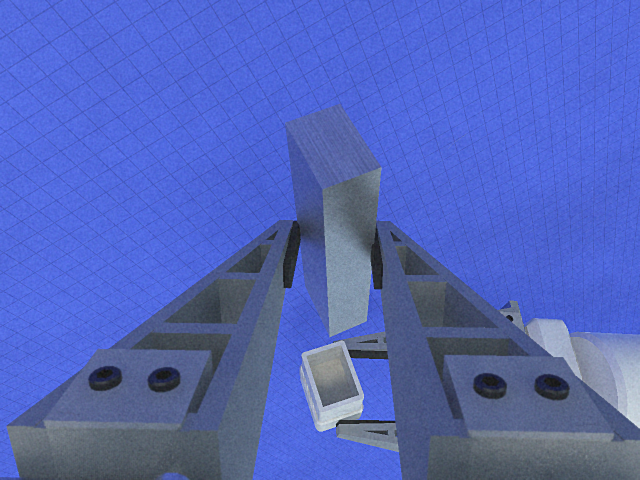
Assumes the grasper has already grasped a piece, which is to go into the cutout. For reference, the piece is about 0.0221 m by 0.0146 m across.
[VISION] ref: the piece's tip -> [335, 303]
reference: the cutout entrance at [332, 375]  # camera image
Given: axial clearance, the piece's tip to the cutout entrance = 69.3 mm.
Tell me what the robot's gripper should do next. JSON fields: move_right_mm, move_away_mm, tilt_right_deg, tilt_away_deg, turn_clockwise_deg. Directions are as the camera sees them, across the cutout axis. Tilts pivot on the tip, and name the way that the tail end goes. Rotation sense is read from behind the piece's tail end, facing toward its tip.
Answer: {"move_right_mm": 1.8, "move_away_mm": -6.6, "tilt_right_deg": 3, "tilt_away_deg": -2, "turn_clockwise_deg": 6}
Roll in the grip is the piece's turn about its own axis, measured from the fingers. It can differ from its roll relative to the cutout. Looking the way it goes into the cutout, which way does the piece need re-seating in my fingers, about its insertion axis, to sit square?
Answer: Clockwise
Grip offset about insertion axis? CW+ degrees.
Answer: -26°
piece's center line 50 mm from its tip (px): [333, 229]
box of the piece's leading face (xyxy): [305, 272, 366, 337]
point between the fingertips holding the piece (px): [334, 230]
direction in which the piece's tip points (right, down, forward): [0.03, 0.53, 0.85]
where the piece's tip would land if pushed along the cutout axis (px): [329, 361]
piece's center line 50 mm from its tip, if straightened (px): [341, 234]
